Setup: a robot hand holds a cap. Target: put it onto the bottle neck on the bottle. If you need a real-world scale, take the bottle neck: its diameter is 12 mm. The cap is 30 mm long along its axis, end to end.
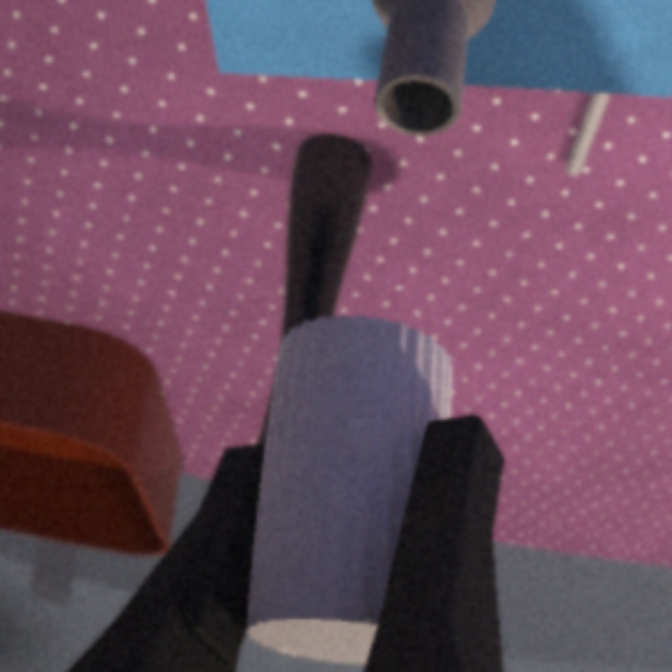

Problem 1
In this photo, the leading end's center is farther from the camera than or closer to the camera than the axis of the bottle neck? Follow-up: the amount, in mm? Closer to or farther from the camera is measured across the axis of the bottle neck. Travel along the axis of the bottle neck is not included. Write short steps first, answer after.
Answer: Leading end at x=365, y=362, bottle neck at x=417, y=107
Gap along the axis ≈ 41.1 mm
Pushed straight on, it lands at x=398, y=89
Its miss has a component of 14.5 px closer to the camera
Scale that way ≈ 5.29 px/mm
Offset = 14.5 / 5.29 = 2.7 mm
Answer: Closer, 2.7 mm
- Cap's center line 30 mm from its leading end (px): x=347, y=640
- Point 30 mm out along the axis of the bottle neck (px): x=397, y=292
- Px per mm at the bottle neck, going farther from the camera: 5.2
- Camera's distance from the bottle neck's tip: 13.0 cm
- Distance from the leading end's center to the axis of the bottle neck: 4.0 mm
